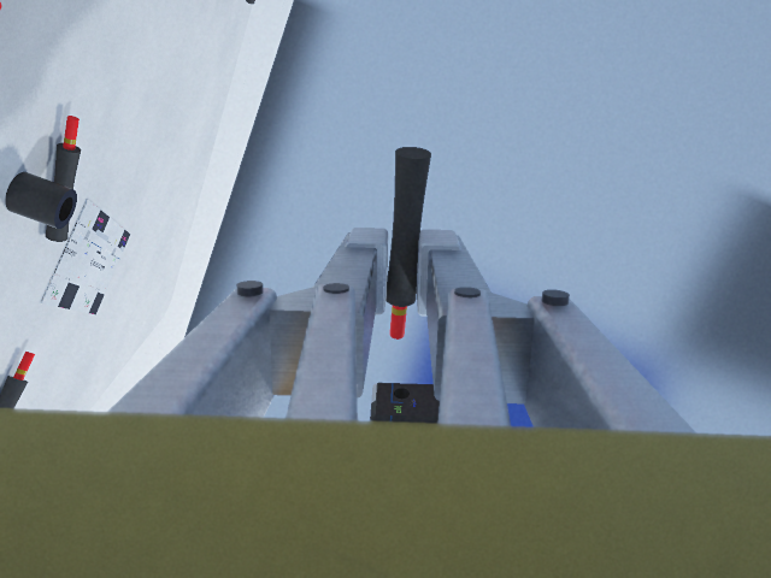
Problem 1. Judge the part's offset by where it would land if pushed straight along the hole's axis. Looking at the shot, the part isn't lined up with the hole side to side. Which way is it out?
Left

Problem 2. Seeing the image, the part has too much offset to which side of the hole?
The left

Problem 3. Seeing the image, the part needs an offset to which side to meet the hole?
The right

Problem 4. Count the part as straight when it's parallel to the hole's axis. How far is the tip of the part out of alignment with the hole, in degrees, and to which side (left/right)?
3 degrees, left

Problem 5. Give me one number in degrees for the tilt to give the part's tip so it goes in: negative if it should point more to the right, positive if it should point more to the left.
-3°

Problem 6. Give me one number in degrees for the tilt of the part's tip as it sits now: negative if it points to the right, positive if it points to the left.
+3°
